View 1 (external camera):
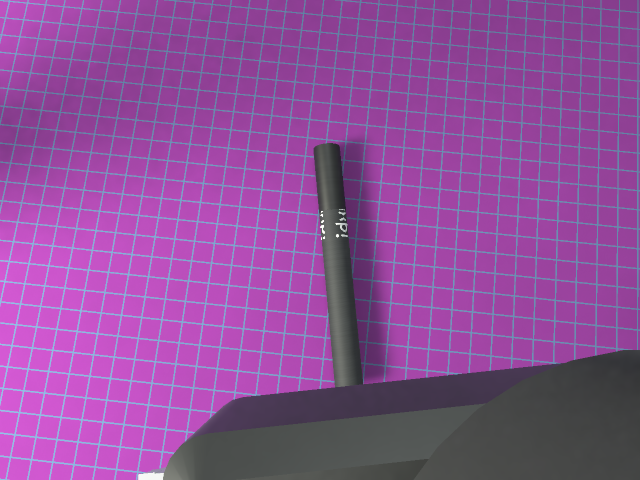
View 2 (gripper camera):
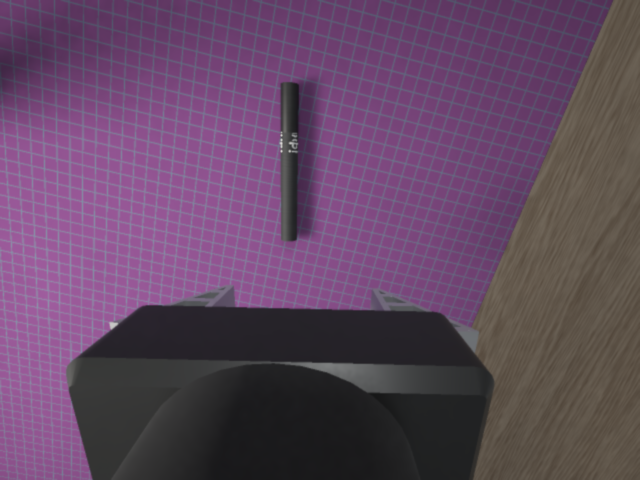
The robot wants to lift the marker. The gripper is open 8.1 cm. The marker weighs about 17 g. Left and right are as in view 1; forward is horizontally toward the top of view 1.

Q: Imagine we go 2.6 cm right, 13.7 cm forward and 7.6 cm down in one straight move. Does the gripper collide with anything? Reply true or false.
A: false
